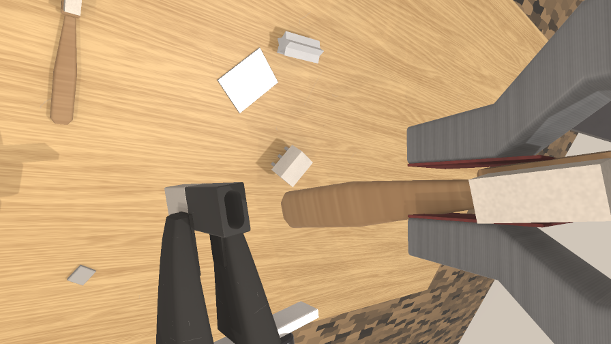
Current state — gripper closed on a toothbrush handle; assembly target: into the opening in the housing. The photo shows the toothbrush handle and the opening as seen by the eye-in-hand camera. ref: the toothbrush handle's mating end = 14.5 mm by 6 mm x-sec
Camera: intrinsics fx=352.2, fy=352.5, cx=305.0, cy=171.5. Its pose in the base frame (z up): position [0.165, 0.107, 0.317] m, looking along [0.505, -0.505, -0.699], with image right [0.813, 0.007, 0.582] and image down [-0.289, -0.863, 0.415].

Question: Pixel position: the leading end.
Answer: (285, 210)
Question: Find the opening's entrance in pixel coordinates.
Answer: (234, 209)
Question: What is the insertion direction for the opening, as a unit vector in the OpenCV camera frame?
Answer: [-0.62, 0.04, 0.79]
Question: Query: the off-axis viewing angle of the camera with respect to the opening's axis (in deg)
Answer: 27.0°
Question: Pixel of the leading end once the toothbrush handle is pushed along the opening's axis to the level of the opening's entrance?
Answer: (270, 208)
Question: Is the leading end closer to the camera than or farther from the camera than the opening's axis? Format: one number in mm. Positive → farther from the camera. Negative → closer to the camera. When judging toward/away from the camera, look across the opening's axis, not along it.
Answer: +17
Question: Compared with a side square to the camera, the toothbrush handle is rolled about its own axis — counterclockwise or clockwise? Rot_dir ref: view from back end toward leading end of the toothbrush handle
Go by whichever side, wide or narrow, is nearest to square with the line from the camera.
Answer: counterclockwise
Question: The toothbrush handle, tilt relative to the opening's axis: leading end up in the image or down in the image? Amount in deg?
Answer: down, 5.4°
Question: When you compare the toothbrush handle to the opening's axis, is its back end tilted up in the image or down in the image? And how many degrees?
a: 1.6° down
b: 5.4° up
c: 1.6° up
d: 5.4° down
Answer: b
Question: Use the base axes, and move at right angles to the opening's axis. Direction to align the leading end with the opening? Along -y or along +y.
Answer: +y
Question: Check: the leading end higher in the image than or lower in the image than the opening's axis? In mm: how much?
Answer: higher, 2 mm
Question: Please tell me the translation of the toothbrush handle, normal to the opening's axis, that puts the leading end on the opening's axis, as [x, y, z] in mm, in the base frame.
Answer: [-15.8, 5.8, -0.8]
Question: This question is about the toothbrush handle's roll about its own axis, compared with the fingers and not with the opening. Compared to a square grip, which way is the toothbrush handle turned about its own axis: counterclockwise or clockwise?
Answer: counterclockwise
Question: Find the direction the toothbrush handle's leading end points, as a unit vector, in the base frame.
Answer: [-0.14, -0.51, -0.85]
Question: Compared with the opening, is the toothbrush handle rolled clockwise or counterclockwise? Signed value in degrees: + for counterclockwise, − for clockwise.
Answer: -0.3
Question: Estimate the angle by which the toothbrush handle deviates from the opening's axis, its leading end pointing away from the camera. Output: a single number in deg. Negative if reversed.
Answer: +0.9
